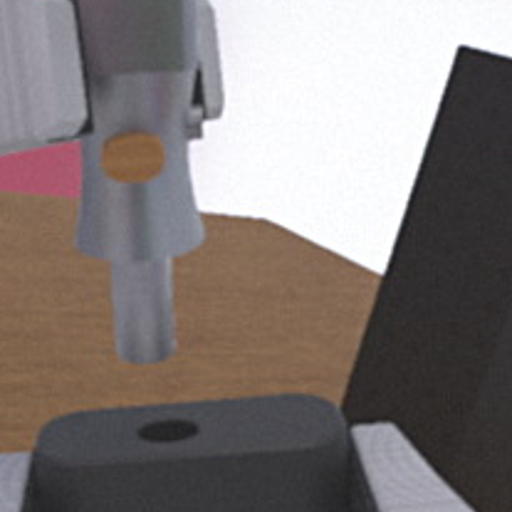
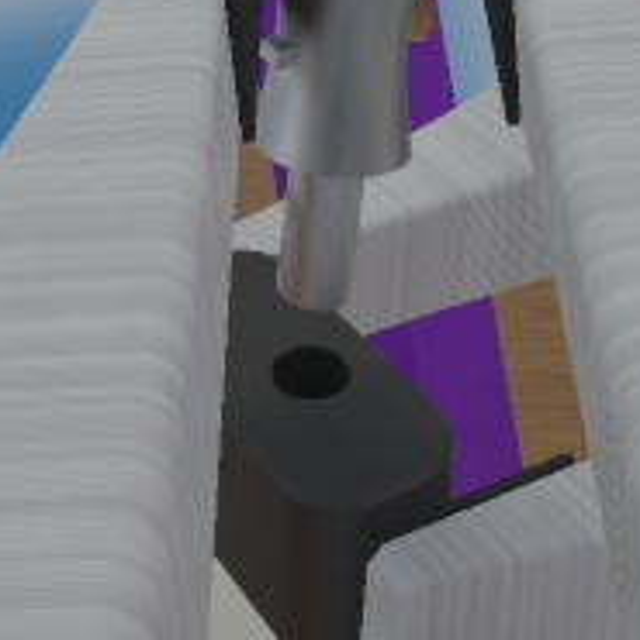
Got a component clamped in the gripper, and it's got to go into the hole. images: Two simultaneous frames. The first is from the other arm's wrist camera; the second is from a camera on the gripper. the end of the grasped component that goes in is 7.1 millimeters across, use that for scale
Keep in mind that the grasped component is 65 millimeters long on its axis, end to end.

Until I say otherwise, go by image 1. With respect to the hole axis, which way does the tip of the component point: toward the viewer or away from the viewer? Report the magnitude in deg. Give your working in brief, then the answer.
If it were straight, the component would be seen about 73° from end-on
It's seen about 63° from end-on
Its tail end leans 73 - 63 = 10° toward the viewer, so its tip points away from the viewer
Answer: 10 deg away
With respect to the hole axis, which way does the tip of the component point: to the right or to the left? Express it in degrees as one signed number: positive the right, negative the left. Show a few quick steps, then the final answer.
Tip at [146, 351]
30 mm back along its center line: [132, 110]
If it were straight, that would be at [121, 103]
The difference has a component of 9.9 px to the right
At about 8.83 px/mm, that's 9.9 / 8.83 = 1.1 mm
Its tail end leans asin(1.1 / 30) = 2° that way, so its tip points to the left
Answer: -2
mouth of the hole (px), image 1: [168, 430]
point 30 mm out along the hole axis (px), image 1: [145, 189]
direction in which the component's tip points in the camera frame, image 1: [0.06, 0.92, 0.38]
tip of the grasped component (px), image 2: [313, 291]
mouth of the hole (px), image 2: [310, 371]
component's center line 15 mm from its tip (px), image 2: [330, 138]
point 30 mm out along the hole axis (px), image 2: [308, 87]
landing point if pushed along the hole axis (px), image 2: [314, 384]
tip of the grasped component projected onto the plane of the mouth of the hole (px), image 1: [153, 429]
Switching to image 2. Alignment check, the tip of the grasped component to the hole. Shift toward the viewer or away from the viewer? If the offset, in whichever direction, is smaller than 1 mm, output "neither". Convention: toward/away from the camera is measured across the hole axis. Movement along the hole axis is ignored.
away
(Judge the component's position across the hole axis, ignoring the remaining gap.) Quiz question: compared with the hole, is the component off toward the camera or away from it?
Toward it
